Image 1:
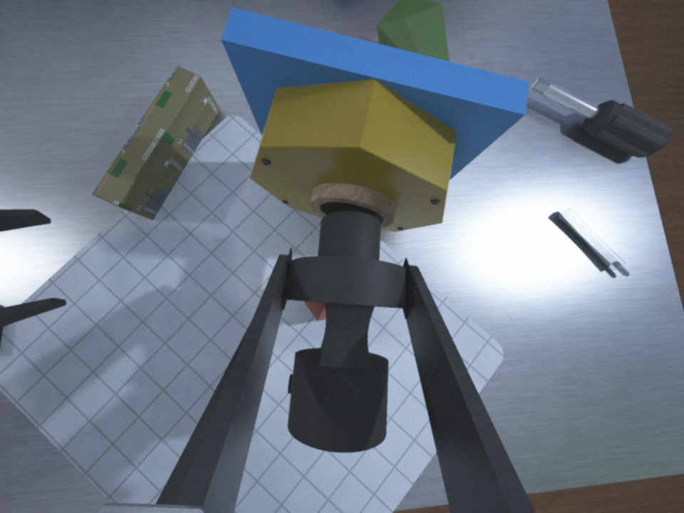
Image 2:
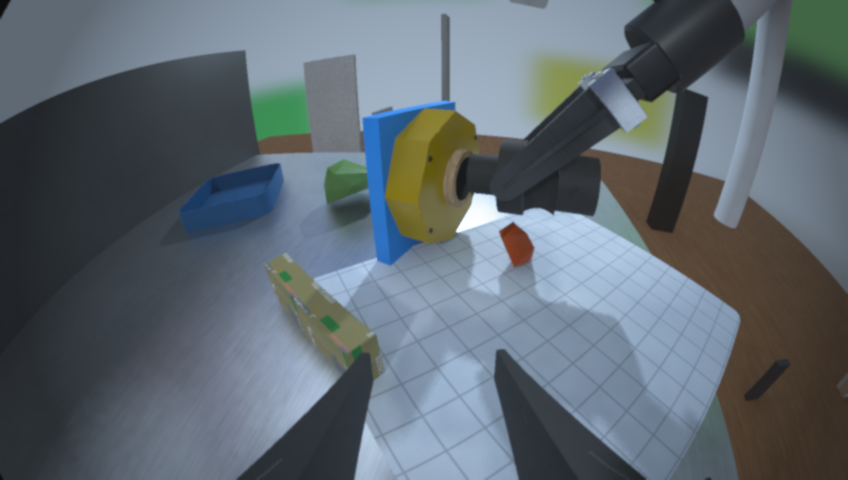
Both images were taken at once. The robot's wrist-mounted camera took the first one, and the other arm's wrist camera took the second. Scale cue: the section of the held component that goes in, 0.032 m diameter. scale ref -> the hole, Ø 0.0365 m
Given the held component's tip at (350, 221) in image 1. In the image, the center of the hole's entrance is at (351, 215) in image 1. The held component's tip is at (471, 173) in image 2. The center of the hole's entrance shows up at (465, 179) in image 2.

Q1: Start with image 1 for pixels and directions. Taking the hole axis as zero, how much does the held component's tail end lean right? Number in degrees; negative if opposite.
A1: 8.3
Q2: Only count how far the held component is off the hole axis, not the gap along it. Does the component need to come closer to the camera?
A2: No.
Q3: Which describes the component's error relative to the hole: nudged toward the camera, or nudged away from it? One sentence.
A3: It's nudged toward the camera.
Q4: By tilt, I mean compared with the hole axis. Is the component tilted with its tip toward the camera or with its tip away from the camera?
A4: It's tilted 3.5° with its tip away from the camera.
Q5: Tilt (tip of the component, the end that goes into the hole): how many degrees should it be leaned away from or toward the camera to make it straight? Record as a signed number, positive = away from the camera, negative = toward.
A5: -3.5°
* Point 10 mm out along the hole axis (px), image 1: (347, 232)
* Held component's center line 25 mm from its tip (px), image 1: (347, 267)
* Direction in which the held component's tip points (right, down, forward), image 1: [0.07, -0.98, 0.21]
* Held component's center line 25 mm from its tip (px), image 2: (502, 176)
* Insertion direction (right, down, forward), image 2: [-0.87, -0.27, 0.42]
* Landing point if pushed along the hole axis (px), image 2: (465, 172)
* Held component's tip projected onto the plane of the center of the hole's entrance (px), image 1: (352, 212)
